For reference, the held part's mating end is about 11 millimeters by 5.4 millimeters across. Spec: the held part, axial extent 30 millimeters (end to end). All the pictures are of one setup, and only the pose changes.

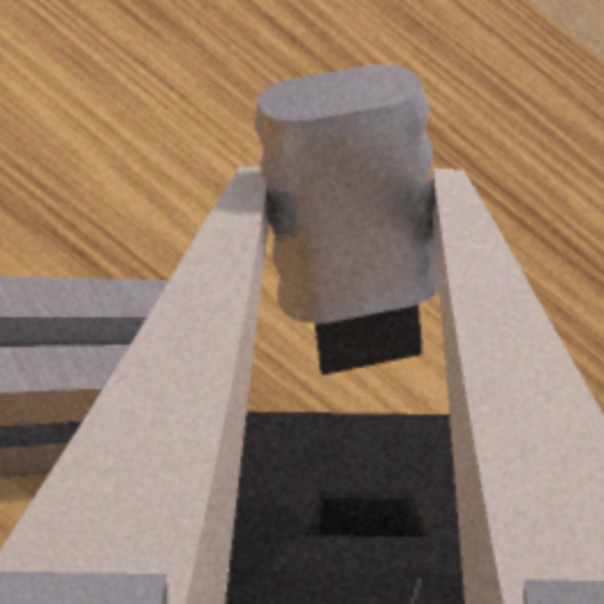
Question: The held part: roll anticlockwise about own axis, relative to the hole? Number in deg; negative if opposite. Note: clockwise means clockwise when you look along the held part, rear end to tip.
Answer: 13

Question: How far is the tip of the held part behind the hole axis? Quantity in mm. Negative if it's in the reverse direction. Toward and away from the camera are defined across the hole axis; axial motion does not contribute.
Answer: 2.5

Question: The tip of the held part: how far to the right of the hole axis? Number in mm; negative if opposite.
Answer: -0.1

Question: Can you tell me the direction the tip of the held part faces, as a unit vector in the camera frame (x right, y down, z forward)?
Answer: [0.09, 0.90, 0.43]

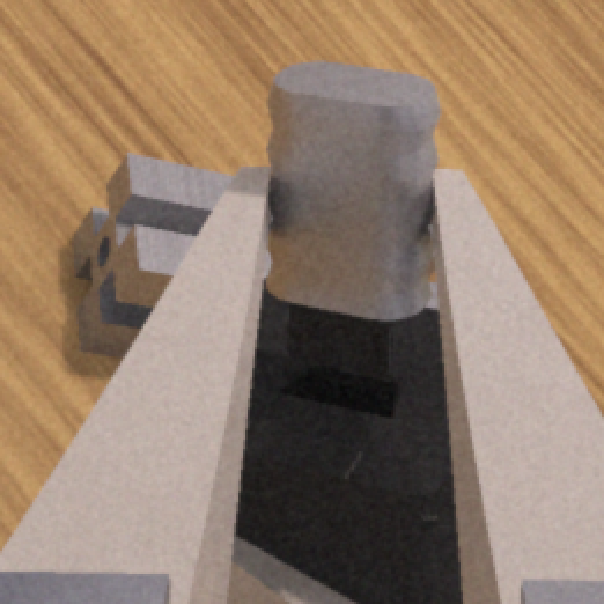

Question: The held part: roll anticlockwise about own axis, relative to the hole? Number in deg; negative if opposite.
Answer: 0

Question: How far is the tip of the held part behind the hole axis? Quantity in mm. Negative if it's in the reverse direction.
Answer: 0.4

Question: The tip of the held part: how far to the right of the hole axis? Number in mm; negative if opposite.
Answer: 0.2

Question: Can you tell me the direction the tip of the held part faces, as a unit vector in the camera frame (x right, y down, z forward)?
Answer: [-0.02, 0.94, 0.35]

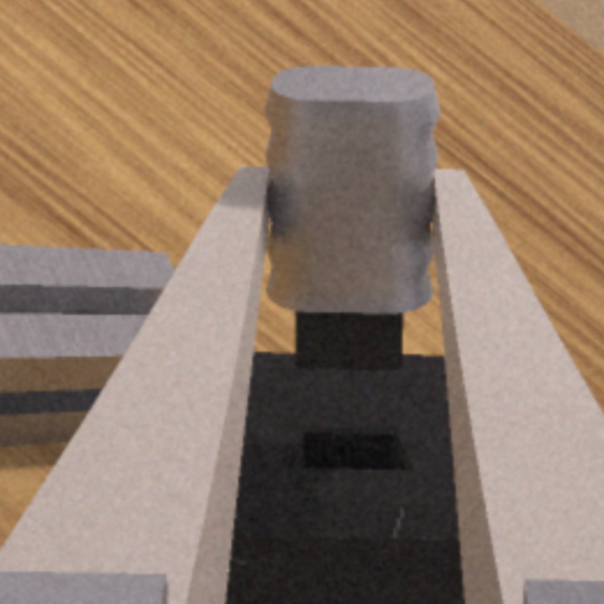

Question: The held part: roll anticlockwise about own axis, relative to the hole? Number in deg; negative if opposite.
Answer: 0

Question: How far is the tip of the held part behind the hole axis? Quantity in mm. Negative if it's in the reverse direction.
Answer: 0.0

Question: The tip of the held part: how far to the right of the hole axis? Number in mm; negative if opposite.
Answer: 0.0

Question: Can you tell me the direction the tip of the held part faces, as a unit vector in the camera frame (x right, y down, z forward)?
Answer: [-0.01, 0.94, 0.35]

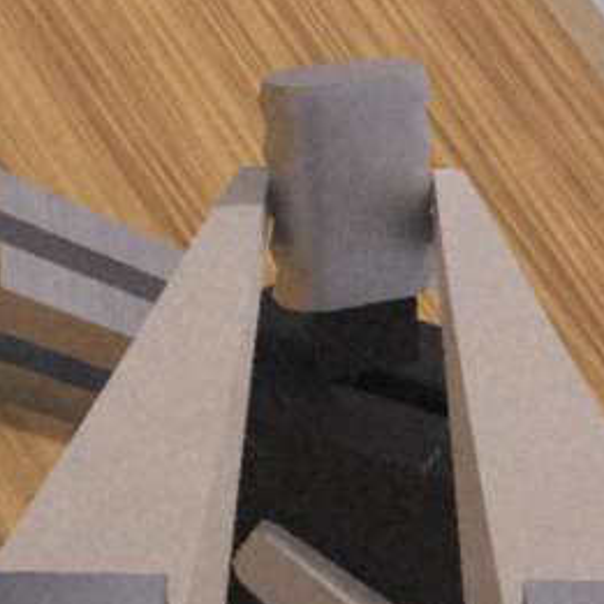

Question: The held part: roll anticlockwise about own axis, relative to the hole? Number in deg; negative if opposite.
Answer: 31

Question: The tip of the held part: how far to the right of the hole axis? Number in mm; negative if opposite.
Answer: -4.6

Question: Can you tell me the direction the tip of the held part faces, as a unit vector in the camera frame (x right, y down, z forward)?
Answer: [0.06, 0.98, 0.21]

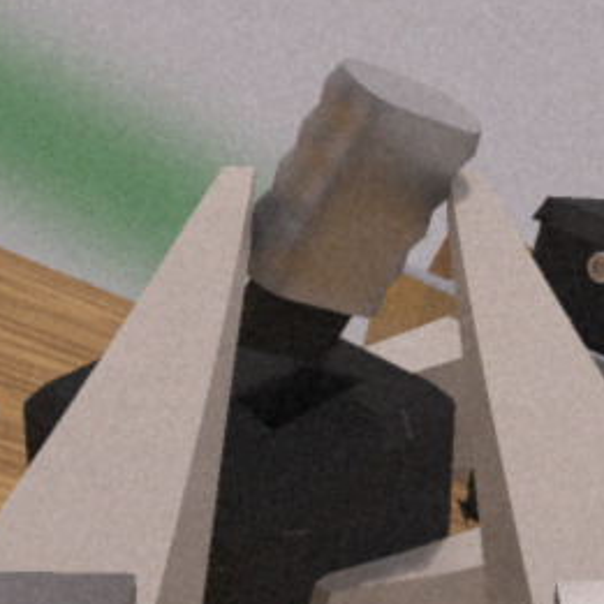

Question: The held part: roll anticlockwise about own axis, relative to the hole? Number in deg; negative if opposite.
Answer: -23

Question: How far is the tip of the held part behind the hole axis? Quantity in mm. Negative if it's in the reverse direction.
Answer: 1.1

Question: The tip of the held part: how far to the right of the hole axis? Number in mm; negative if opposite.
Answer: -2.4

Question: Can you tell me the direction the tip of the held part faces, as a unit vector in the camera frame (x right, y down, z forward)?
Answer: [-0.48, 0.83, 0.28]

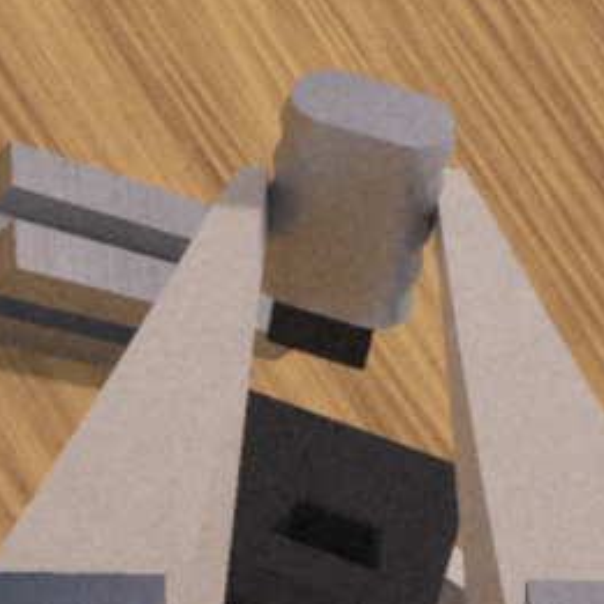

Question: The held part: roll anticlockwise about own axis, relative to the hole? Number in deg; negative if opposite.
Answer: 2

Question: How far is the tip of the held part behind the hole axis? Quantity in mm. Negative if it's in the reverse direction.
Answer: 0.8

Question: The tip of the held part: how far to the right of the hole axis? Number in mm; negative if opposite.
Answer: -6.6

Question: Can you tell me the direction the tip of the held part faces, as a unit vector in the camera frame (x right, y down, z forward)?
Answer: [-0.17, 0.82, 0.54]

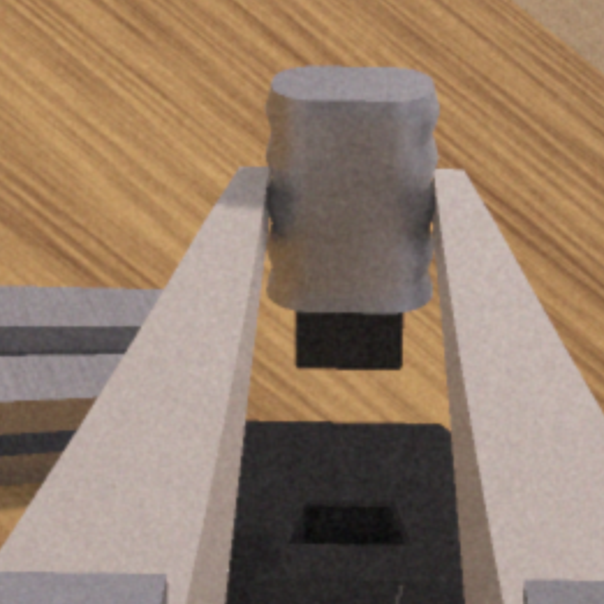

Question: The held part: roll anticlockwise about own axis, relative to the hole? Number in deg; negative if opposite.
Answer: 0

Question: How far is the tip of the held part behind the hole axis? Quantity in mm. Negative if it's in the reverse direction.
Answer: 0.1

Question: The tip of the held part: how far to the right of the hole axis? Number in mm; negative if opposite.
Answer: -0.1

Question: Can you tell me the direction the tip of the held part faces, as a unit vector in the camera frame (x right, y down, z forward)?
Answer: [-0.01, 0.94, 0.35]

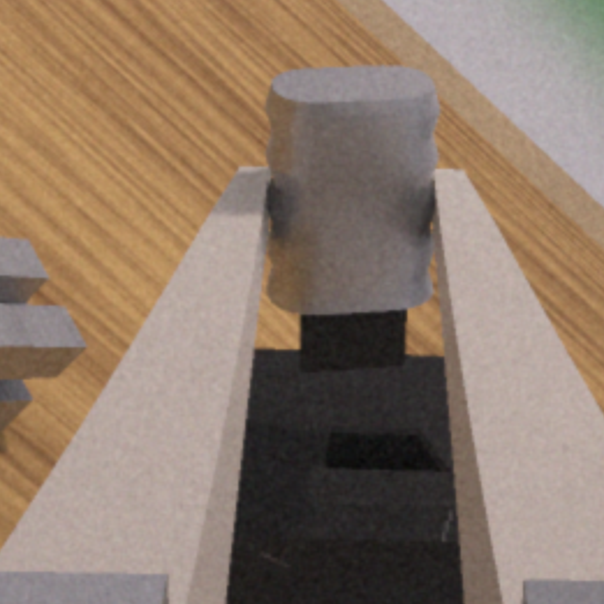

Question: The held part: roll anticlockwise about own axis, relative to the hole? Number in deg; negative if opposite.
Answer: 1

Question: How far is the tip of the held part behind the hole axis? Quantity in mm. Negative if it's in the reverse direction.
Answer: 1.7

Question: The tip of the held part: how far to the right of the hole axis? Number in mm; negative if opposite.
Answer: -4.6

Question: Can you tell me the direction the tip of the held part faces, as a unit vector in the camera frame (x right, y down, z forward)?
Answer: [-0.01, 0.94, 0.35]
